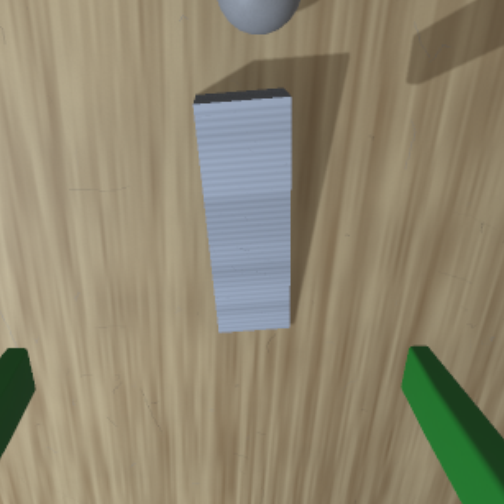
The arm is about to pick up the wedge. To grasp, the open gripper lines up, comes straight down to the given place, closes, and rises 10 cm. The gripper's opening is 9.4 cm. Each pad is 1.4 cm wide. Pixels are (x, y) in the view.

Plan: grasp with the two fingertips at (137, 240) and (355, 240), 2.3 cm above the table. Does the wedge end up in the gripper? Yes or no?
No
